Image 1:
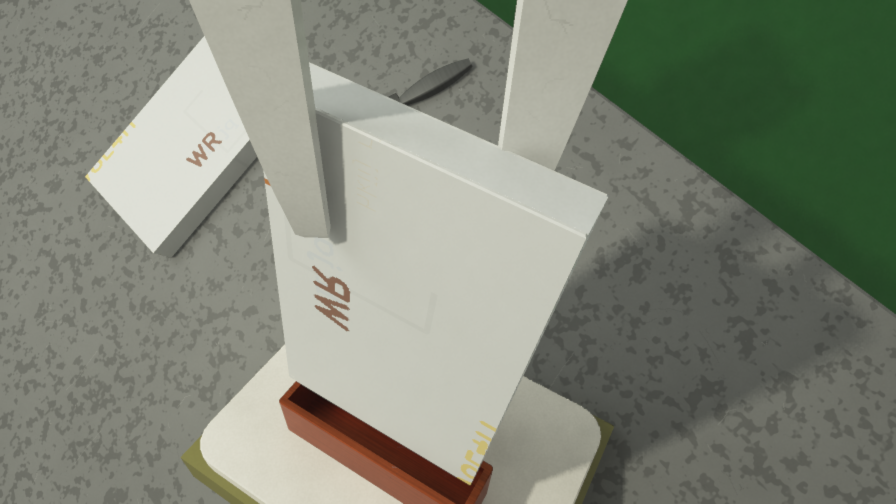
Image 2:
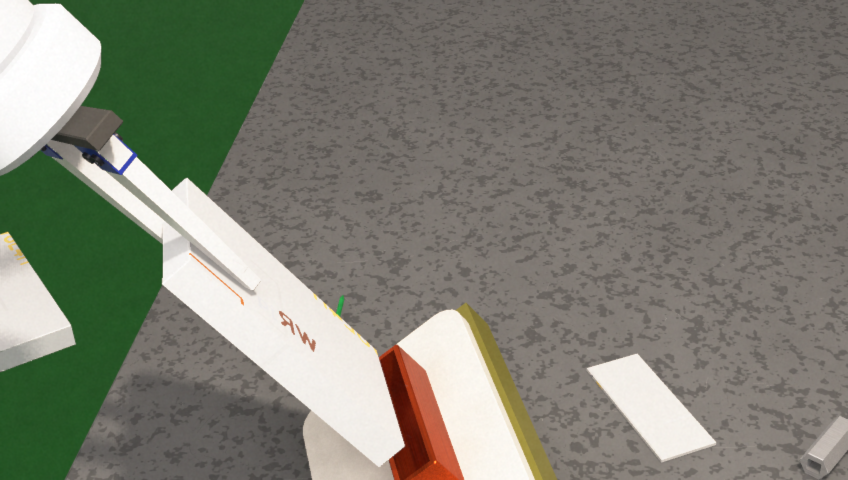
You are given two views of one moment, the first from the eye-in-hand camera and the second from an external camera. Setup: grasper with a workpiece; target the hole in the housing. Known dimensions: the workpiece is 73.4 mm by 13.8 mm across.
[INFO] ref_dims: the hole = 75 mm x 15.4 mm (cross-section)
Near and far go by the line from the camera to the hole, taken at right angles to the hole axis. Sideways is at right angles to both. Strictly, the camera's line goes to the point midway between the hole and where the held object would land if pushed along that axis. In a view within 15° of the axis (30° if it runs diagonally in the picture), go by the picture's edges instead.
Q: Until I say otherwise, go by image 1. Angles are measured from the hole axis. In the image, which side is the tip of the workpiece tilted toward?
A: Left
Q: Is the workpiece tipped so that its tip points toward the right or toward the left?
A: Its tip points toward the left.
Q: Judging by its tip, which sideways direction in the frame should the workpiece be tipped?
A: Right
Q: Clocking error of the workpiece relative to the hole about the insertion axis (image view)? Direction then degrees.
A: CCW 2.3 deg
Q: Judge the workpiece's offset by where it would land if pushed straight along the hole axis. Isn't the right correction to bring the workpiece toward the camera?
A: Yes
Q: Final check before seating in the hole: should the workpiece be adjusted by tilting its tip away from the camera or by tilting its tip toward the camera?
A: It should be adjusted by tilting its tip 2.1° toward the camera.
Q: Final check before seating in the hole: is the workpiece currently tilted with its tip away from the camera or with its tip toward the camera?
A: It is tilted with its tip 2.1° away from the camera.
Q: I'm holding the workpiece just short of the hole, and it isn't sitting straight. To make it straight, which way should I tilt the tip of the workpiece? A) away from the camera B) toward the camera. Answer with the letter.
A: B
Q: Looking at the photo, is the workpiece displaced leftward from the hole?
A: No
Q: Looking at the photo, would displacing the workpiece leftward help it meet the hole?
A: Yes
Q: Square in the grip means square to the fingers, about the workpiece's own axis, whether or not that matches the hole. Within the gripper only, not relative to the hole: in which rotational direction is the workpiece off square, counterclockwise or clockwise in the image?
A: Clockwise
